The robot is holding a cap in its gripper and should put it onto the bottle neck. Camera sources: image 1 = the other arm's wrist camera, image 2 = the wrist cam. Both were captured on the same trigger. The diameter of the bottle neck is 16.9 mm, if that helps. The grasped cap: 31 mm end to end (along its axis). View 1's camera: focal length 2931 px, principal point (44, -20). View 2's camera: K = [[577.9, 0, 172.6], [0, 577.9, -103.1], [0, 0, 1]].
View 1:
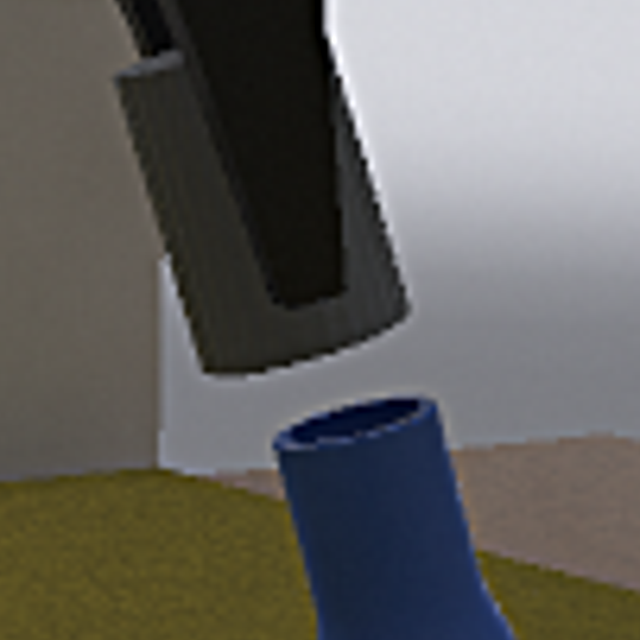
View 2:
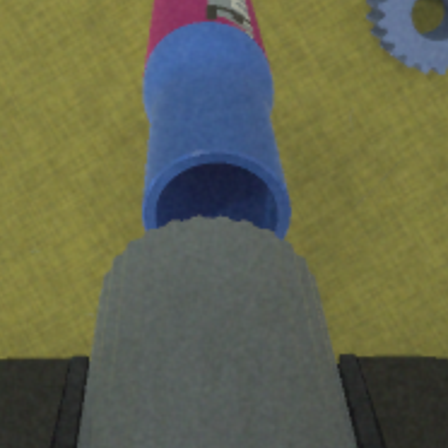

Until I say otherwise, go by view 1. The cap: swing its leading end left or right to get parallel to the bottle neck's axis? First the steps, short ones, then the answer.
Leading end at (306, 340)
10 mm back along its center line: (277, 245)
If it were straight, that would be at (281, 243)
The difference has a component of 4.3 px left
At about 10.04 px/mm, that's 4.3 / 10.04 = 0.4 mm
Its back end leans asin(0.4 / 10) = 2° that way, so its leading end points right
Answer: Left
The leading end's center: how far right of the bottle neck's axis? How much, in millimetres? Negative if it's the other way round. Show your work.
Leading end at (306, 340), bottle neck at (354, 420)
Gap along the axis ≈ 8.8 mm
Pushed straight on, it lands at (327, 425)
Its miss has a component of 26.6 px left
Scale that way ≈ 10.04 px/mm
Offset = 26.6 / 10.04 = 2.6 mm
Answer: -2.6
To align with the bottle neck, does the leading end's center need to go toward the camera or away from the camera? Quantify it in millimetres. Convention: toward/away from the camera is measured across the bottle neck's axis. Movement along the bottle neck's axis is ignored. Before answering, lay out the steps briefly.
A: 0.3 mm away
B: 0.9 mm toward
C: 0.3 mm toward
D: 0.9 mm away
View 1: leading end at (306, 340), bottle neck at (354, 420)
View 2: leading end at (209, 305), bottle neck at (216, 216)
Let g be the gap along the axis, d the offset away from view 1's camera, and s the offset to the right in view 1
s ≈ -2.6 mm
In view 1 it looks 8.8 mm out along the axis: 0.98 g + 0.2 d = 8.8
In view 2 it looks -1.3 mm across the axis (right is positive): -0.98 d + 0.17 s = -1.3
Solving: g = 8.8 mm, d = 0.9 mm
Answer: B
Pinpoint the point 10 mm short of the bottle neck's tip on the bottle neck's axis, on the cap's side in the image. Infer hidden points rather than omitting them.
(329, 324)
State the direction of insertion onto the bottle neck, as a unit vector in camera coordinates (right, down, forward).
[0.25, 0.97, 0.04]
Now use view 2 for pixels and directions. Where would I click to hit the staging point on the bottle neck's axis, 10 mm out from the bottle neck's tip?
(221, 295)
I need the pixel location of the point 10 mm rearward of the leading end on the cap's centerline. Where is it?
(214, 420)
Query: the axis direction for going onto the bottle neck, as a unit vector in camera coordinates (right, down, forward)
[0.02, -0.22, 0.97]
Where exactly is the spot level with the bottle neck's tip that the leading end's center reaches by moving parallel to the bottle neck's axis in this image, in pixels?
(206, 234)
